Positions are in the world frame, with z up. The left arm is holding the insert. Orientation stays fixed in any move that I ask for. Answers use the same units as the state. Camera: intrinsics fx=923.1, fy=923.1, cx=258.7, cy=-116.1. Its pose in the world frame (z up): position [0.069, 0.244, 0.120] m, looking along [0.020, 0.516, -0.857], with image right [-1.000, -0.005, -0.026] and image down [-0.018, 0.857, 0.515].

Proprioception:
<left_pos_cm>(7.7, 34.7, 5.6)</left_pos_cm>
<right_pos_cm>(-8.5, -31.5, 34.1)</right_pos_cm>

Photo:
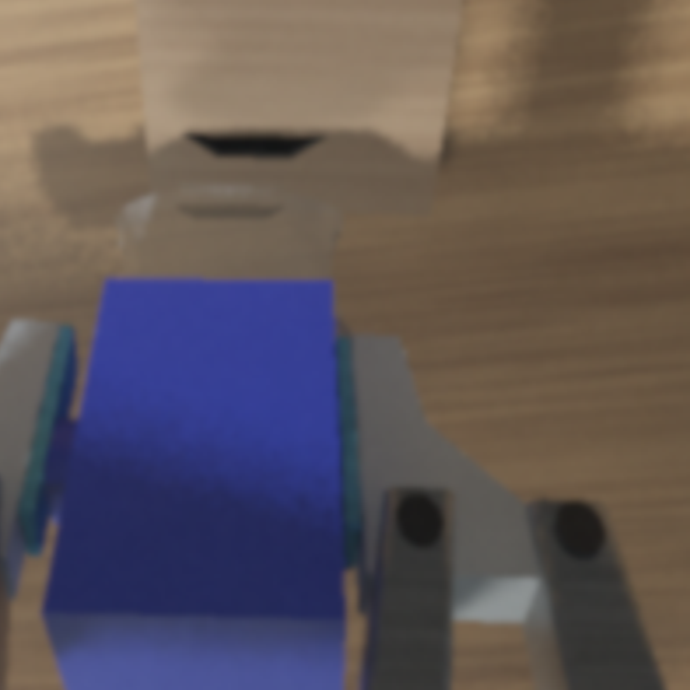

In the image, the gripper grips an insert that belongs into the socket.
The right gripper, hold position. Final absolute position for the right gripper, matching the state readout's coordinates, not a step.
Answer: (-8.5, -31.5, 34.1)
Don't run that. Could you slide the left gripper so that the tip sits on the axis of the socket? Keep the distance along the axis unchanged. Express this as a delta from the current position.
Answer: (-0.3, 0.0, 0.0)
